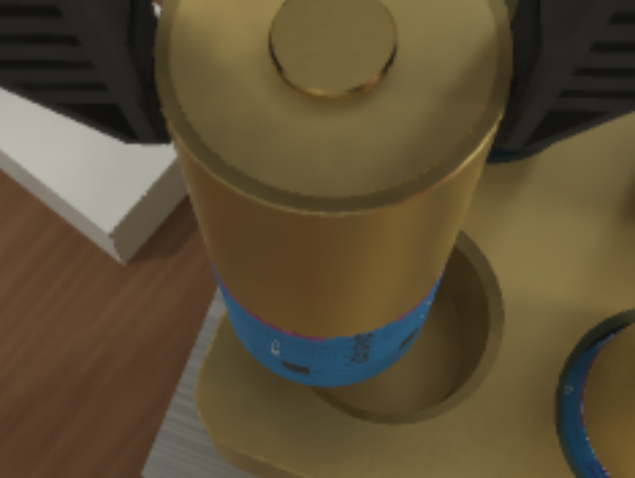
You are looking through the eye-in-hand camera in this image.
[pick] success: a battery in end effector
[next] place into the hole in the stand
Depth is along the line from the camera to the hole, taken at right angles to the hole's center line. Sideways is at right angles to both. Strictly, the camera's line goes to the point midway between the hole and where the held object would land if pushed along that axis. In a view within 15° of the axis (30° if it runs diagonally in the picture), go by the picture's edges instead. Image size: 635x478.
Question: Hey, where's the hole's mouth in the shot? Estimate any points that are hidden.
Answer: [392, 312]
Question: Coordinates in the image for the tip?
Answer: [327, 288]
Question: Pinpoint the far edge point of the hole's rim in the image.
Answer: [429, 223]
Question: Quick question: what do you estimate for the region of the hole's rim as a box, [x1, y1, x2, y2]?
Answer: [290, 215, 492, 412]
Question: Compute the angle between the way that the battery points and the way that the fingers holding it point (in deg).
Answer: 0
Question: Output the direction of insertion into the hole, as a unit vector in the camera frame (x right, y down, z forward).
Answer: [-0.05, 0.16, 0.99]
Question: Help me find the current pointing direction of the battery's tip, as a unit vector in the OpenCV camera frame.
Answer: [0.02, 0.23, 0.97]
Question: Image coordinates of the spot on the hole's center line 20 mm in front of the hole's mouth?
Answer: [413, 275]
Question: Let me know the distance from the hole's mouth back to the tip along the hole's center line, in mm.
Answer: 7.7
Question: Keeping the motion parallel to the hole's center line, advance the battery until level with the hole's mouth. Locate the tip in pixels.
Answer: [323, 301]
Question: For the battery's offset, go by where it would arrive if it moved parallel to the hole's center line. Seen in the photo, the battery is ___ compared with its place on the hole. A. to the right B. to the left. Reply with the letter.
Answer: B
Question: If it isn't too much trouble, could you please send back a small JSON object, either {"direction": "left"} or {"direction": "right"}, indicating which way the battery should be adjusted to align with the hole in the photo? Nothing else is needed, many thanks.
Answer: {"direction": "right"}
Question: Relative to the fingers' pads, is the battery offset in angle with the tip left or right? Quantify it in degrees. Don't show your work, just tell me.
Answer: 0 deg
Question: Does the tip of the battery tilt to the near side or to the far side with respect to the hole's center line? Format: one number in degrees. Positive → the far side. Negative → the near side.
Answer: -2
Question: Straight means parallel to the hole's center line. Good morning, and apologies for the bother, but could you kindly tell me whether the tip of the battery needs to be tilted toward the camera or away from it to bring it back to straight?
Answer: Away
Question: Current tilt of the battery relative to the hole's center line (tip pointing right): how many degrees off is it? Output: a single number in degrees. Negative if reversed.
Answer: 5
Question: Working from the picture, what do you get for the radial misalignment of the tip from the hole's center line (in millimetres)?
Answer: 11.9
